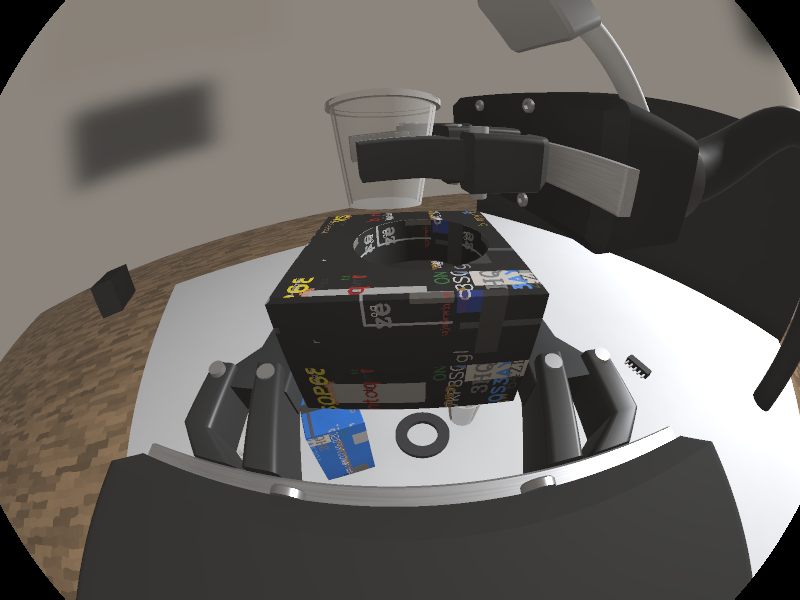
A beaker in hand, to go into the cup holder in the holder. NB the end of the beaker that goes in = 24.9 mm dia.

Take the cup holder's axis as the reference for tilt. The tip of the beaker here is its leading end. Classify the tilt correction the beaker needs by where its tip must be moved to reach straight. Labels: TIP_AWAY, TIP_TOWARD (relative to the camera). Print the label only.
TIP_AWAY
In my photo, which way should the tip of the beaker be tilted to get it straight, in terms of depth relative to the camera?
Away from the camera
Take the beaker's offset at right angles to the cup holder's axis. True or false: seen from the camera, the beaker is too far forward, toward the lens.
False
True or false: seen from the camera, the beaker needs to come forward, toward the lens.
True
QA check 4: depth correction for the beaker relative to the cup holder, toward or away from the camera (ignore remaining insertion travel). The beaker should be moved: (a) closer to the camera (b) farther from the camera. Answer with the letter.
a
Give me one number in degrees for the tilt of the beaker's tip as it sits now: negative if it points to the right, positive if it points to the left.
+2°
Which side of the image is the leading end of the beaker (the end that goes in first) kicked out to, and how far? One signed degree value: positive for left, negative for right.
2°
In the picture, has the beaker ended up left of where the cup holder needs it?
Yes
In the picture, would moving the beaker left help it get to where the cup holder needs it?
No
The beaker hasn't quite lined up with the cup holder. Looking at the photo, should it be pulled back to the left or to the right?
It should be pulled back to the right.
